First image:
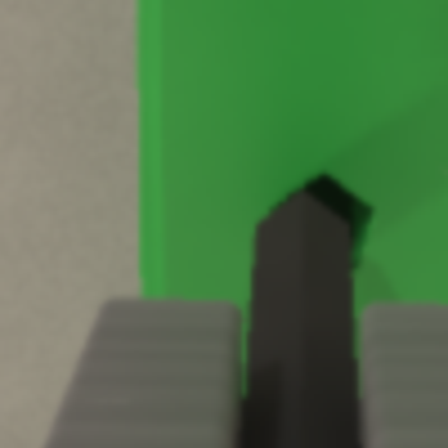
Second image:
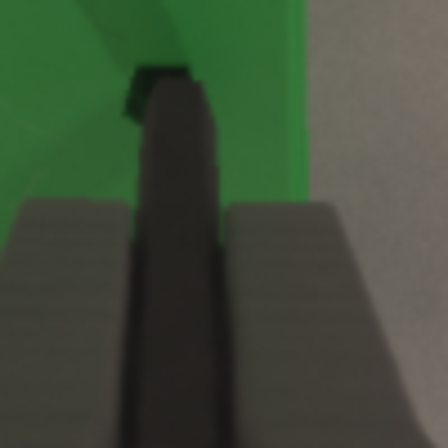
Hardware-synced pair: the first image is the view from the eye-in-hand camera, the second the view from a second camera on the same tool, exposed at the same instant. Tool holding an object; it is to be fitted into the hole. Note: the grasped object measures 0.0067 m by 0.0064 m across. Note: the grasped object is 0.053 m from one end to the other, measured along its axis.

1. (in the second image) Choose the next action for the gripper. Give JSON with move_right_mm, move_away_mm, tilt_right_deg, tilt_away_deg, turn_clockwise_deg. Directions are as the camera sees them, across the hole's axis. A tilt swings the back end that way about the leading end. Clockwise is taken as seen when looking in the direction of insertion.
{"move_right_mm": -1.5, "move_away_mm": -0.1, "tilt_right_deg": 0, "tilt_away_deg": 0, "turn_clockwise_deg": -1}
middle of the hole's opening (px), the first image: [323, 228]
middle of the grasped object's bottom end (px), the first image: [302, 240]
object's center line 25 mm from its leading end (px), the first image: [300, 426]
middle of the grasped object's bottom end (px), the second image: [178, 111]
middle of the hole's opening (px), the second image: [162, 100]
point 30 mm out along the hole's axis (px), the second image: [156, 260]
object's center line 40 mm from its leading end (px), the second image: [177, 364]
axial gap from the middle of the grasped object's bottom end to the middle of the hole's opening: 2.3 mm
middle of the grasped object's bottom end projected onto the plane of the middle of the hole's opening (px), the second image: [178, 101]
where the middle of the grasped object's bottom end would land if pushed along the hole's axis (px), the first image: [302, 226]
